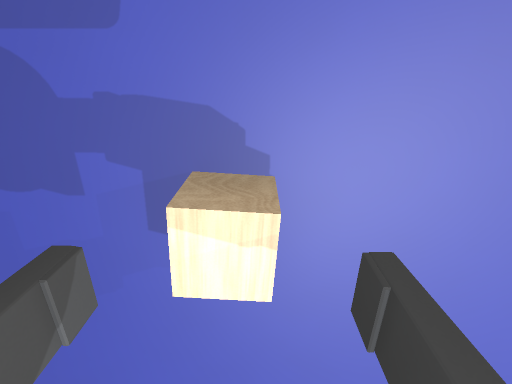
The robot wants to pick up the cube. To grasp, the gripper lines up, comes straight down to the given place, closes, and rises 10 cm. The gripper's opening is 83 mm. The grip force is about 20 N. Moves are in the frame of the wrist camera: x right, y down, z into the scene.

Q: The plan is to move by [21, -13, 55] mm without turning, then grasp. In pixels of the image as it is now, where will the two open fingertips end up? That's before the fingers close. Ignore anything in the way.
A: [195, 217] and [355, 220]

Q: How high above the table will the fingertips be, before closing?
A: 7 mm

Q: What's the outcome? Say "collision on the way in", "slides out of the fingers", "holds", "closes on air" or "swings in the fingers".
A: collision on the way in
